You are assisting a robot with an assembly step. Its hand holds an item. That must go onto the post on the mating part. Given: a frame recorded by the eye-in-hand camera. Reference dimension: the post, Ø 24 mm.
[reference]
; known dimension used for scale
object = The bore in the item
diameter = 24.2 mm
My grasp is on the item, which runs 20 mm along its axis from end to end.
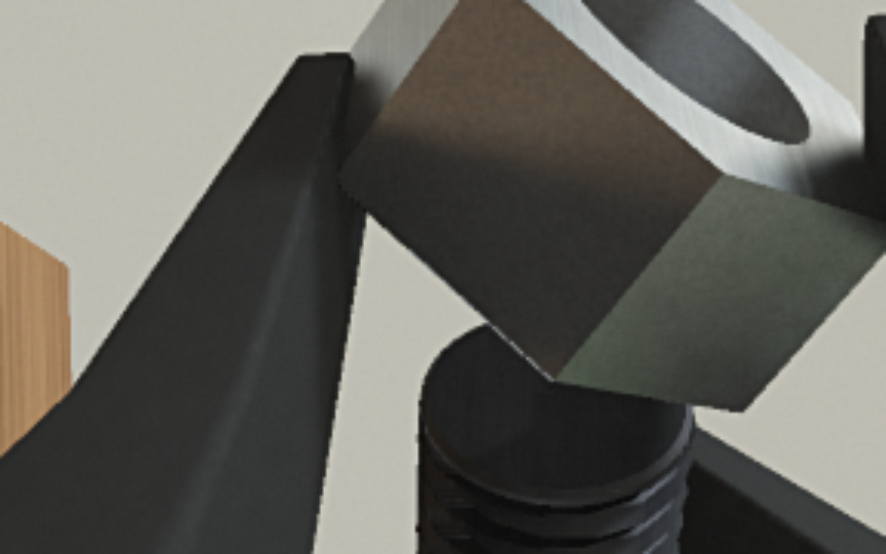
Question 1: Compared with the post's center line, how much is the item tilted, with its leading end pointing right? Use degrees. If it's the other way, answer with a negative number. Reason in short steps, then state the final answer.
Leading end at (536, 233)
20 mm back along its center line: (683, 45)
If it were straight, that would be at (550, 25)
The difference has a component of 135.8 px right
At about 13.1 px/mm, that's 135.8 / 13.1 = 10.4 mm
Its back end leans asin(10.4 / 20) = 31° that way, so its leading end points left
Answer: -31

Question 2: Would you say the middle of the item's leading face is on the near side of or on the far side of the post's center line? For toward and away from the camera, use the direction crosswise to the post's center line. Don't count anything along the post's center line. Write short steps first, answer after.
Leading end at (536, 233), post at (557, 395)
Gap along the axis ≈ 12.7 mm
Pushed straight on, it lands at (529, 348)
Its miss has a component of 44.7 px to the far side
Scale that way ≈ 7.91 px/mm
Offset = 44.7 / 7.91 = 5.7 mm
Answer: far side

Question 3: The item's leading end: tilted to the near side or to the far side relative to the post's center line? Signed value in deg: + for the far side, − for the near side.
-12

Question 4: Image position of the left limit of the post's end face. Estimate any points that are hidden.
(428, 386)

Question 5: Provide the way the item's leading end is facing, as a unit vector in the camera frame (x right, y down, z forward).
[-0.55, 0.72, 0.42]
